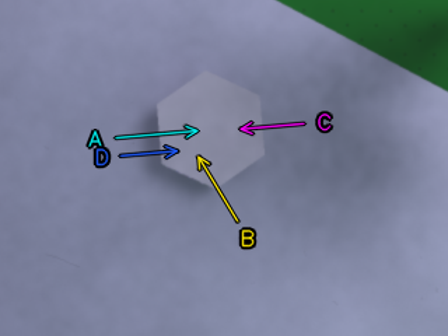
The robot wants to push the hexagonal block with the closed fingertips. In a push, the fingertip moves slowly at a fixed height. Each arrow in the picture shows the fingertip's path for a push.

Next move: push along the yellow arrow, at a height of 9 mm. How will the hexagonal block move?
It slides, and turns clockwise by about 20° (seen from above).
